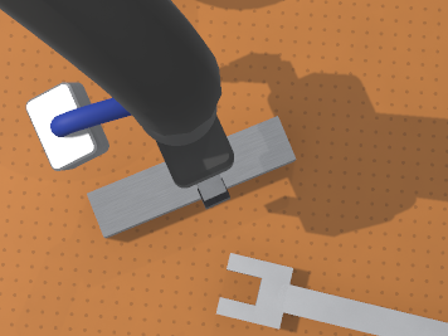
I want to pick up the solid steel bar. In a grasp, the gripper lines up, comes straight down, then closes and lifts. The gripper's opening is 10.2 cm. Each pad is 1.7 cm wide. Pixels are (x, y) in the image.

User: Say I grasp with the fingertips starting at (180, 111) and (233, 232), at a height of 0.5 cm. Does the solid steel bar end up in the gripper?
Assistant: Yes
